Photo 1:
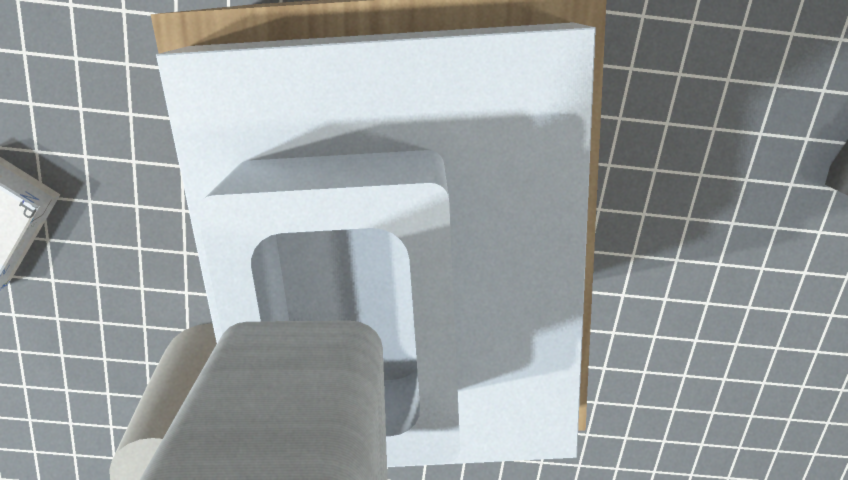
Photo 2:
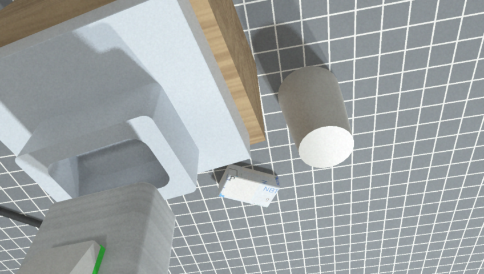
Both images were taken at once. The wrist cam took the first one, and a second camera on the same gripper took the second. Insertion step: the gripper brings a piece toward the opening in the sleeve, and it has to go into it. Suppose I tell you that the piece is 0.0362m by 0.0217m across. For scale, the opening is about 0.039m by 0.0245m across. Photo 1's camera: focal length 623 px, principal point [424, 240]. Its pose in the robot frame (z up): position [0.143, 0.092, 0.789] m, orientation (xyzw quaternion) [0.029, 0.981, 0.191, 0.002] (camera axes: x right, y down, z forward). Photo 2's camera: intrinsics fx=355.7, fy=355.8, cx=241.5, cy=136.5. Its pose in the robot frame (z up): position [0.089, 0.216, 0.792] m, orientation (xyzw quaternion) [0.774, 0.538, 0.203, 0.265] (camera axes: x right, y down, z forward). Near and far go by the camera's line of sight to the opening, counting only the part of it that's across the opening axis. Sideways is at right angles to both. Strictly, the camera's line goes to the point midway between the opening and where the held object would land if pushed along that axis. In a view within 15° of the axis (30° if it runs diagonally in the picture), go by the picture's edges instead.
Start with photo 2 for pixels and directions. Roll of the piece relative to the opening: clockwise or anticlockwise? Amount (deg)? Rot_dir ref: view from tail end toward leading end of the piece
2.9° clockwise
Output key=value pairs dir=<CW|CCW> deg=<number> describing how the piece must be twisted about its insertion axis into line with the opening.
dir=CCW deg=2.9
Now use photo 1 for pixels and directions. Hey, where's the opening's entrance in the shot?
[339, 341]
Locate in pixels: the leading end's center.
[309, 433]
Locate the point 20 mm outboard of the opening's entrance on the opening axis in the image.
[322, 420]
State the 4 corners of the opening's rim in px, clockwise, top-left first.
[245, 235], [406, 226], [422, 434], [282, 441]
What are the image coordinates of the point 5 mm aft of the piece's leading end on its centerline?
[302, 457]
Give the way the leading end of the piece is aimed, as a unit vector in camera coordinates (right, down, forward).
[-0.01, -0.37, 0.93]
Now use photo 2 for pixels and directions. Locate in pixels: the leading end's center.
[114, 214]
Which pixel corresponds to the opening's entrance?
[109, 175]
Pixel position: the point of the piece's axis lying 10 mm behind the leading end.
[105, 240]
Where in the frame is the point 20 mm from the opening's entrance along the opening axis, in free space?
[92, 221]
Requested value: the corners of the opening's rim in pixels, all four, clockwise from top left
[40, 166], [140, 134], [174, 183], [83, 209]
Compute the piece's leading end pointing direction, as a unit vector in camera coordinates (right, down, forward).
[-0.03, -0.63, 0.78]
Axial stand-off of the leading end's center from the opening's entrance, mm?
16.5 mm
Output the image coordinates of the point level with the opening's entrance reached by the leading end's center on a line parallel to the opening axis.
[125, 177]
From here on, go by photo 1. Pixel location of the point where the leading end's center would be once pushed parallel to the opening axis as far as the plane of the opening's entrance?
[325, 367]
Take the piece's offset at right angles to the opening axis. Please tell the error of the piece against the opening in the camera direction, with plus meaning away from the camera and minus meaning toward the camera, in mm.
+5.4 mm
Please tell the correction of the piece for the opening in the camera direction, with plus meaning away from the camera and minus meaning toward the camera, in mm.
-5.4 mm
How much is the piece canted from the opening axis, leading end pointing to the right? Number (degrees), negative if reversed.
0.0
